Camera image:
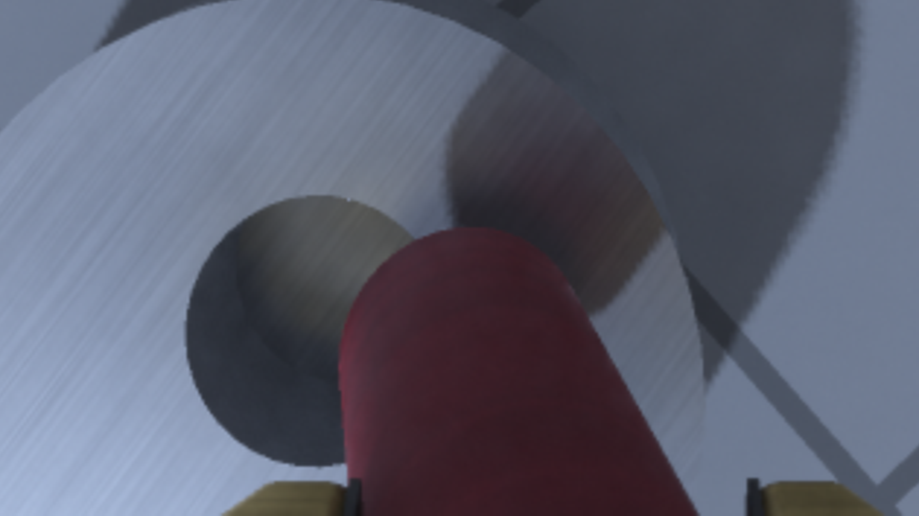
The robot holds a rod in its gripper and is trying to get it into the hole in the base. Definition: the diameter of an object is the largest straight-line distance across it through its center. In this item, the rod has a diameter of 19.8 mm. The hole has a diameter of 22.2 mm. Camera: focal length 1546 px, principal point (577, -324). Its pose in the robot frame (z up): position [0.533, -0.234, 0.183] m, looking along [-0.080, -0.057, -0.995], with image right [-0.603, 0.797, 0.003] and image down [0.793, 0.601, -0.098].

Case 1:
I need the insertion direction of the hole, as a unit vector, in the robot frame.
[0.00, 0.00, -1.00]
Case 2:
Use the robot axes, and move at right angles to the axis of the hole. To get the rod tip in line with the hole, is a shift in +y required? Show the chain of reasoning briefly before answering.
Move right ≈ -12.1 mm, along [-0.30, 0.95, 0.00]
Move away from the camera ≈ 5.0 mm, along [0.95, 0.30, 0.00]
y: -12.1 × 0.95 + 5.0 × 0.3 = -10.0 mm
=> No
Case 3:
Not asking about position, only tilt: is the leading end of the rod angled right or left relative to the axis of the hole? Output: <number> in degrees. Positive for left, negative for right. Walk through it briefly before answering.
Leading end at (464, 353)
20 mm back along its center line: (496, 459)
If it were straight, that would be at (443, 454)
The difference has a component of 52.0 px right
At about 14.99 px/mm, that's 52.0 / 14.99 = 3.5 mm
Its rear end leans asin(3.5 / 20) = 10° that way, so its leading end points left
=> +10
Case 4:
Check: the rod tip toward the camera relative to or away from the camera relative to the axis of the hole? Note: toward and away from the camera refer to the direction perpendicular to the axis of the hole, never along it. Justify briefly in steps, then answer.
Leading end at (464, 353), hole at (316, 330)
Gap along the axis ≈ 7.8 mm
Pushed straight in, it lands at (470, 322)
Its miss has a component of 61.0 px toward the camera
Scale that way ≈ 12.24 px/mm
Offset = 61.0 / 12.24 = 5.0 mm
=> Toward
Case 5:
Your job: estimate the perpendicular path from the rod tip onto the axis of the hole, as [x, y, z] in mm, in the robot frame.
[8.3, -10.0, 0.0]
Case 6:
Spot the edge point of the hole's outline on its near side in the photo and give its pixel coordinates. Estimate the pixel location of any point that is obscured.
(362, 203)
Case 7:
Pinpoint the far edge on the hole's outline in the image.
(269, 458)
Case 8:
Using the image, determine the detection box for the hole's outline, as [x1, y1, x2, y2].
[185, 195, 447, 467]
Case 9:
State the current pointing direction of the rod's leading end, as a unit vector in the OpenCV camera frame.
[-0.18, 0.07, 0.98]
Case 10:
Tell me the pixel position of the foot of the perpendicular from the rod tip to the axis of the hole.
(300, 361)
